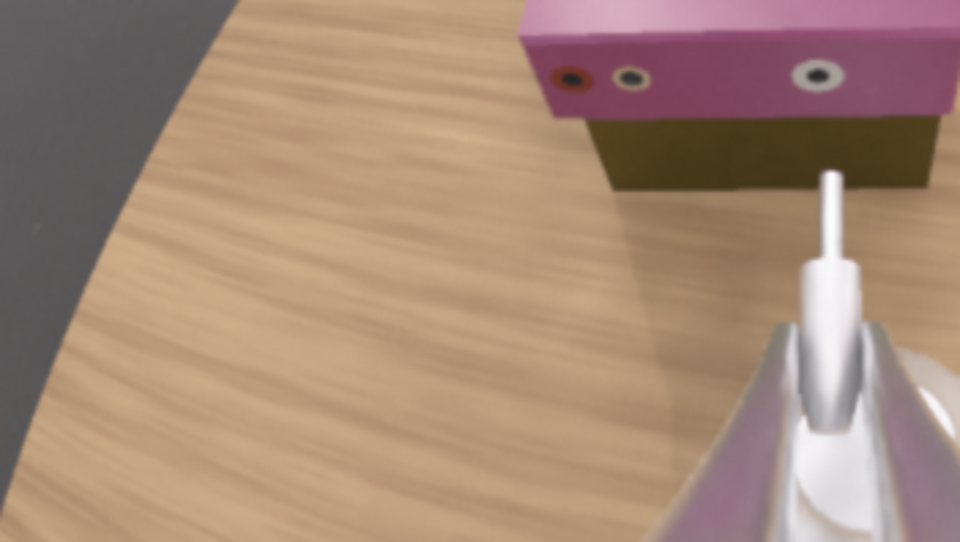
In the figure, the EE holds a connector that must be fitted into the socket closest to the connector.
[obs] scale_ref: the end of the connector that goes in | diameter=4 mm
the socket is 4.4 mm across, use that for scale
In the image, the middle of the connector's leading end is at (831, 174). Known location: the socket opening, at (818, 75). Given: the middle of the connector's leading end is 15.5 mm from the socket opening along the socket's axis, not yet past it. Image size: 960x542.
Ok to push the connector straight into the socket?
No. Swing the connector's rear end 4.8° closer to the camera, pivoting on its tip. Shift the connector 2.1 mm left and 8.5 mm closer to the camera. Then push it straight in.
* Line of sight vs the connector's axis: 64.2°
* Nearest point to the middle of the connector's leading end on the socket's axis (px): (818, 148)
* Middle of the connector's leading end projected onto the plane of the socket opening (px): (829, 102)
